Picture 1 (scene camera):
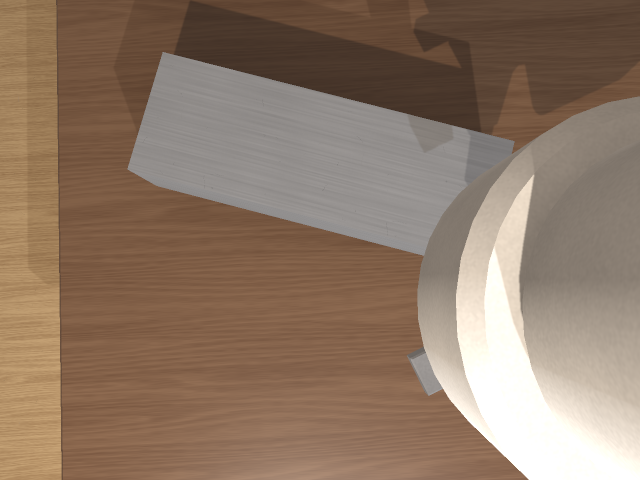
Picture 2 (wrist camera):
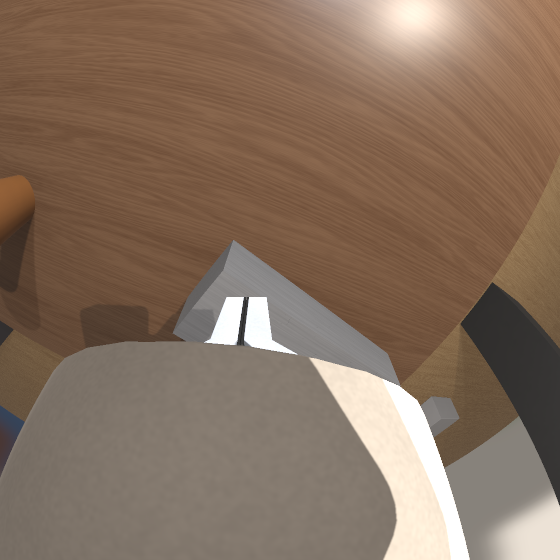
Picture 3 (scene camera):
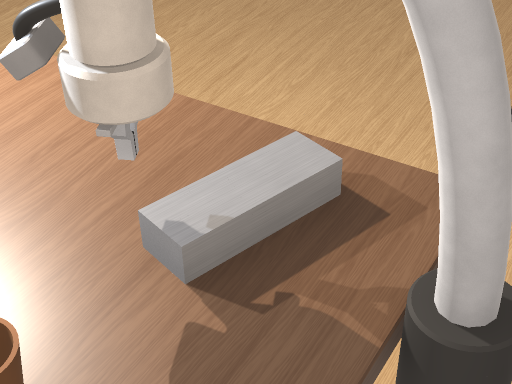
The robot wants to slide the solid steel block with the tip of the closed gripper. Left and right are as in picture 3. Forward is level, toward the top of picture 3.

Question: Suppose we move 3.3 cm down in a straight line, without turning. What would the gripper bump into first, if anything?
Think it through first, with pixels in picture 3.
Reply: Path of the gripper's tip: (128, 154) to (133, 186)
Height above the table: 8.5 cm to 5.2 cm
Nothing is in the way.
Answer: Nothing
